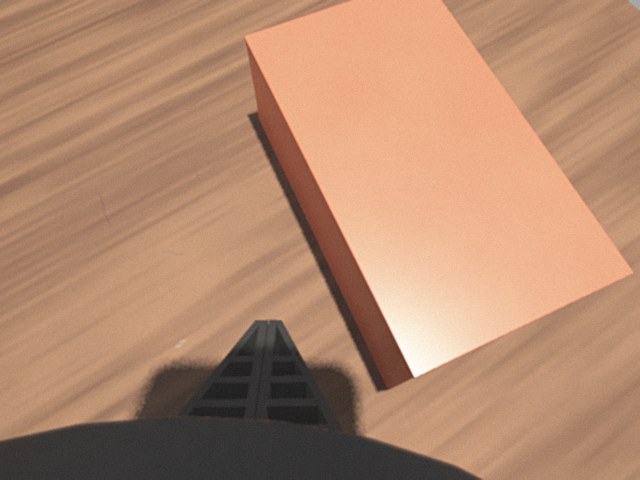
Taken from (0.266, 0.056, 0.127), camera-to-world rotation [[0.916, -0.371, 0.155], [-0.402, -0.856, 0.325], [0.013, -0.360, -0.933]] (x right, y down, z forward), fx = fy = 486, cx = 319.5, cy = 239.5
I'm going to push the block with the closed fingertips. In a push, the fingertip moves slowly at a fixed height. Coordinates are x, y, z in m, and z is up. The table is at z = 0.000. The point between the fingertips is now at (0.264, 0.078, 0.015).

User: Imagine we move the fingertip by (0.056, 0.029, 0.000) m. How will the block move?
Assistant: It slides along with almost no turn.
